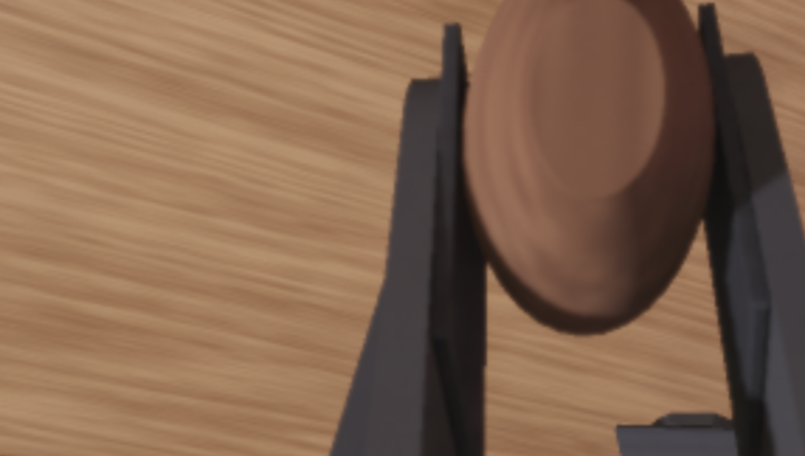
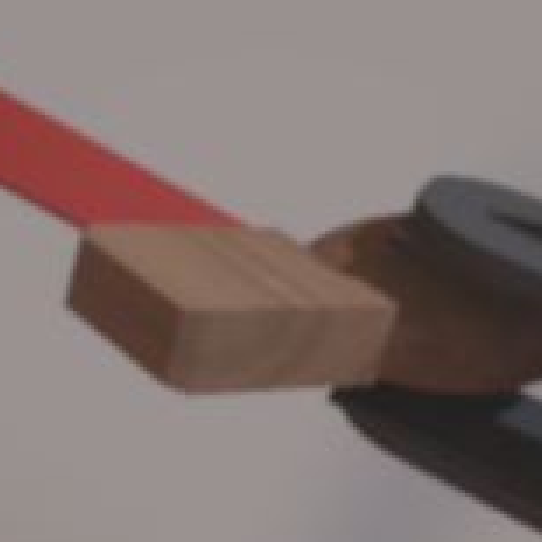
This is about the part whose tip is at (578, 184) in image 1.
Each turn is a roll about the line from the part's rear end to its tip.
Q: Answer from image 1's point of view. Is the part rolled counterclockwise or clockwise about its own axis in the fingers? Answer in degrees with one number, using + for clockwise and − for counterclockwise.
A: 6
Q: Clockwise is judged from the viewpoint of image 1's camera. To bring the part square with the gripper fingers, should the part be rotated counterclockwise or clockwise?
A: counterclockwise
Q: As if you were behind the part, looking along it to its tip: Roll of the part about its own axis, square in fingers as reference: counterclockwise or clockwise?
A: clockwise
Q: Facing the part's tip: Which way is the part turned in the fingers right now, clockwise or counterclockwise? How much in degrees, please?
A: counterclockwise, 6°
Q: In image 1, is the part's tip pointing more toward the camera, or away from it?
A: away
